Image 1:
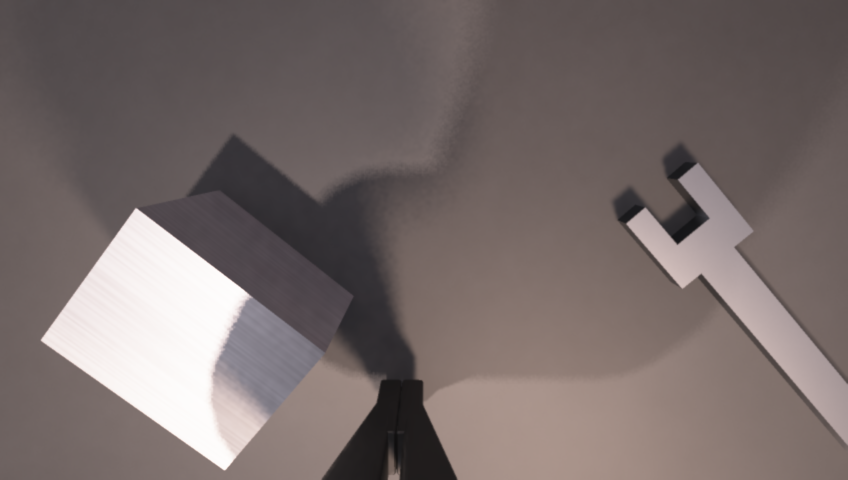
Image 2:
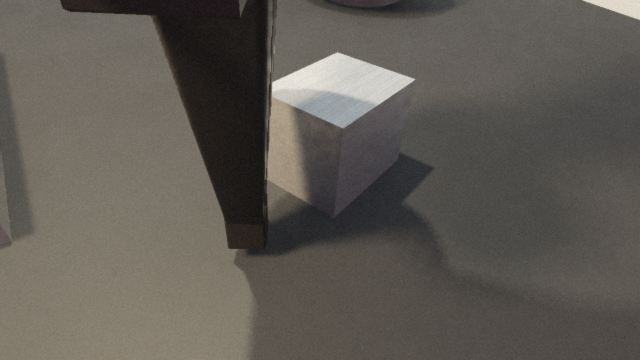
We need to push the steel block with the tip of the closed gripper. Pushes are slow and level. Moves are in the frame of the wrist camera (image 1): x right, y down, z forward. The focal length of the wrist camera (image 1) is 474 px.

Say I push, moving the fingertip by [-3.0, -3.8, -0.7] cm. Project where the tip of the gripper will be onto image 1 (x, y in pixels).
[319, 300]

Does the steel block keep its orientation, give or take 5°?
No

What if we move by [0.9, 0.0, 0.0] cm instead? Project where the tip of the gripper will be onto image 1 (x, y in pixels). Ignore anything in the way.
[425, 397]
